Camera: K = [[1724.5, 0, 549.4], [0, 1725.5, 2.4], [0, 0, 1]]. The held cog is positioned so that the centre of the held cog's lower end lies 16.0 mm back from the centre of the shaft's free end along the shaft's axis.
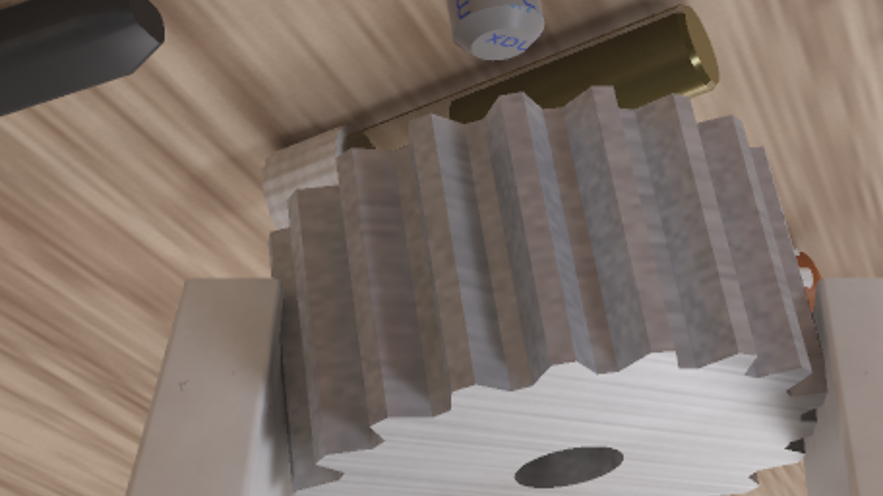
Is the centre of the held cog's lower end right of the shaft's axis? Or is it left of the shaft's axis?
left

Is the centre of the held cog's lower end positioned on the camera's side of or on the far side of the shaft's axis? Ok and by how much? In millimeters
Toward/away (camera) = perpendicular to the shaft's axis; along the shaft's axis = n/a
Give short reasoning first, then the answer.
Leading end at (522, 222), shaft at (501, 44)
Gap along the axis ≈ 16.0 mm
Pushed straight on, it lands at (493, 63)
Its miss has a component of 17.5 px away from the camera
Scale that way ≈ 5.57 px/mm
Offset = 17.5 / 5.57 = 3.1 mm
=> 3.1 mm to the far side

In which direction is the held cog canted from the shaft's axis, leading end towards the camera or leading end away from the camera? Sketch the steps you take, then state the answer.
Leading end at (522, 222)
20 mm back along its center line: (564, 444)
If it were straight, that would be at (563, 446)
The difference has a component of 2.3 px towards the camera
At about 3.84 px/mm, that's 2.3 / 3.84 = 0.6 mm
Its rear end leans asin(0.6 / 20) = 2° that way, so its leading end points away from the camera
=> away
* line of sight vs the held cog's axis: 64°
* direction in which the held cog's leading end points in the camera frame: [-0.18, -0.82, 0.55]
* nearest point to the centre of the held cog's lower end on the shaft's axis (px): (531, 204)
